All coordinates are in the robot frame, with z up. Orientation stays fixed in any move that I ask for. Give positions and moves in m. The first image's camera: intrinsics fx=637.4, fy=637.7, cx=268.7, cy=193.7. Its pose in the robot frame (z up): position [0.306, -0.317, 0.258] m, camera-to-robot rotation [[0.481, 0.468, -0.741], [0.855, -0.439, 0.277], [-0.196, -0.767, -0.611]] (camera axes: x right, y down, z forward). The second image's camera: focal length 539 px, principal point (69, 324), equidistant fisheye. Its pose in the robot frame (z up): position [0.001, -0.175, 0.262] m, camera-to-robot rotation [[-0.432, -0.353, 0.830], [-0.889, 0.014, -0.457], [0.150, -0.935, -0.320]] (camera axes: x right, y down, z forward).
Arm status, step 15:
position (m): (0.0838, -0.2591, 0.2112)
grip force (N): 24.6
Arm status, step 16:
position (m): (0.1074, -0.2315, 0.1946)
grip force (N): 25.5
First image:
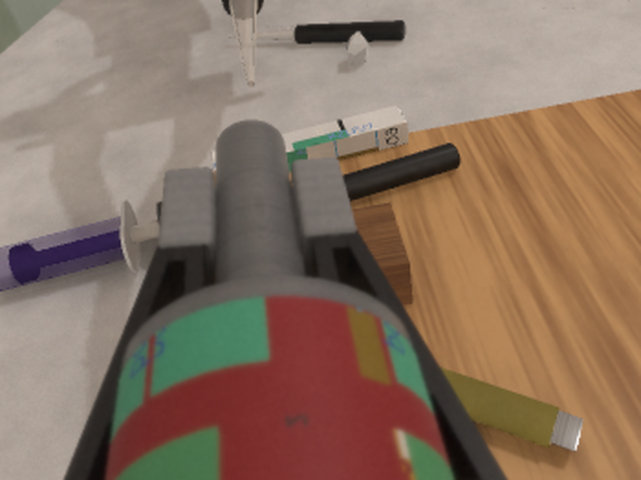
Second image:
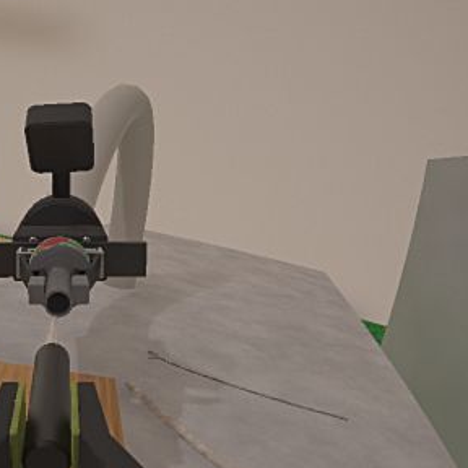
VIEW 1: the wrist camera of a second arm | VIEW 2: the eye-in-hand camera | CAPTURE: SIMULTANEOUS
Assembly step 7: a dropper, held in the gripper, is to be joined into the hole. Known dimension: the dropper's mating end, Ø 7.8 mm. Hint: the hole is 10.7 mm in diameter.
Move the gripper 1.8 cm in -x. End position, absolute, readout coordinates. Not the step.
(0.0894, -0.2315, 0.1946)
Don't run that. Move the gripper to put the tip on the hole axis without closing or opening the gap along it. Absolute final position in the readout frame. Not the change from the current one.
(0.1068, -0.2327, 0.1941)
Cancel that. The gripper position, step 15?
(0.0838, -0.2591, 0.2112)
